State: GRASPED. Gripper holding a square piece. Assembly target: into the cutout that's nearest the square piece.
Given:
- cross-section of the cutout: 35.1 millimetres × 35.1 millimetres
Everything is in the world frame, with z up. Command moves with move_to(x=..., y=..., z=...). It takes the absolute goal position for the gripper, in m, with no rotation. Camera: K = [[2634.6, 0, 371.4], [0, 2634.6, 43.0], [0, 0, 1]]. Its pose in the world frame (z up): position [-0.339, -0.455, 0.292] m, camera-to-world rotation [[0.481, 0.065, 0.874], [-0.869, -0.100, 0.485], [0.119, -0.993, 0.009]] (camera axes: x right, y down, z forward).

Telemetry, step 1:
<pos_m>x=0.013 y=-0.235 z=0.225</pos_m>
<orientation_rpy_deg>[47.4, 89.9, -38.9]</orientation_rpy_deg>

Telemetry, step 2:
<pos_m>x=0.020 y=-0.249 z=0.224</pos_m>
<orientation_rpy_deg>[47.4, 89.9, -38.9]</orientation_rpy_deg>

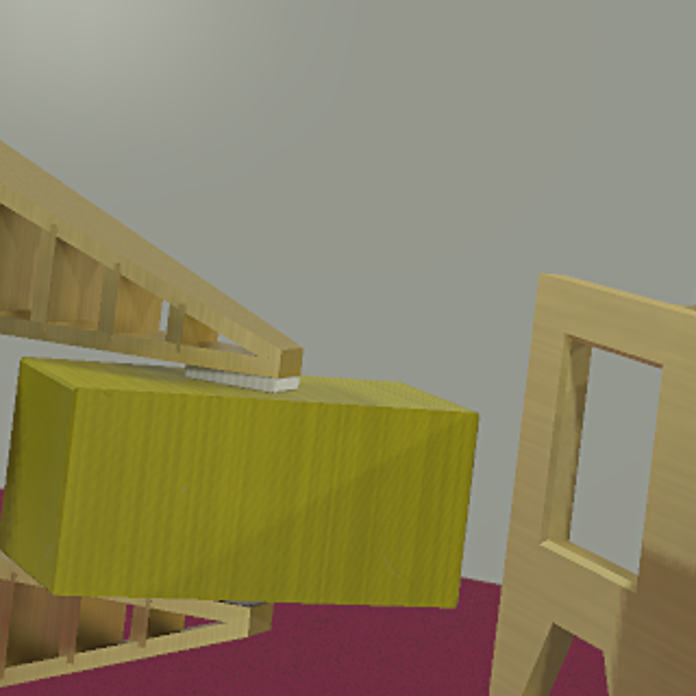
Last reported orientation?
[47.4, 89.9, -38.9]

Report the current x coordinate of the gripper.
0.020

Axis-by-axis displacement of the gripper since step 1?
x=0.007 y=-0.014 z=-0.001

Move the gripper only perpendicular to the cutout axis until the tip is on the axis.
move_to(x=0.021, y=-0.248, z=0.231)
